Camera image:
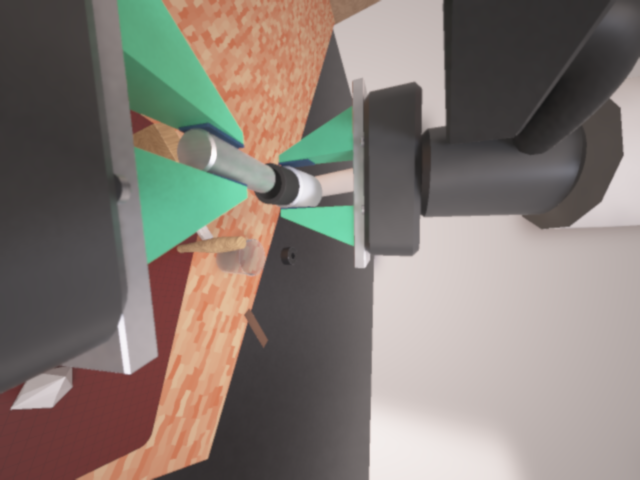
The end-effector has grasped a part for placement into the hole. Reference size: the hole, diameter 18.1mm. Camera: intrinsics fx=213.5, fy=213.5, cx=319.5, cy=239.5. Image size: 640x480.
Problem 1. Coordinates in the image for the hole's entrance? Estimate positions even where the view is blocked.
(268, 183)

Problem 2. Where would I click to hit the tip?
(263, 179)

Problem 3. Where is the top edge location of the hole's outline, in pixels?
(271, 167)

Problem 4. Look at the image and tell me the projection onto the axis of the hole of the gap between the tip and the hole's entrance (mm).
11.1

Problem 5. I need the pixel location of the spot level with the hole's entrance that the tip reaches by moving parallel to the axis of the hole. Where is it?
(275, 182)

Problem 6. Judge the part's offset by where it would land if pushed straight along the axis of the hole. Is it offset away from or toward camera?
Toward

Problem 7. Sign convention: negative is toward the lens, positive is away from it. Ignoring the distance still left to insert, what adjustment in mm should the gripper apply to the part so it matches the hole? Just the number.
4.4

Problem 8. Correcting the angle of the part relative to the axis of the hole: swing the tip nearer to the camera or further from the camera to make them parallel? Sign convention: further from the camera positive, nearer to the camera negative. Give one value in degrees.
-11.3

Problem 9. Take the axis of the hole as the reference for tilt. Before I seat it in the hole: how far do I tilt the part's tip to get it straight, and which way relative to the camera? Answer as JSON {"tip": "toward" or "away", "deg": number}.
{"tip": "toward", "deg": 11.3}

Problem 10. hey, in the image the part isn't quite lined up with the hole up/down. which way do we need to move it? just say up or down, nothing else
down

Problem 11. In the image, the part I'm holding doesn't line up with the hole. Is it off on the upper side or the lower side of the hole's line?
upper

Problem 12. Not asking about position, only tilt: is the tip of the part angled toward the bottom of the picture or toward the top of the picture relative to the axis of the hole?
Down

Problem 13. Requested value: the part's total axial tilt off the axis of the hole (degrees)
11.8
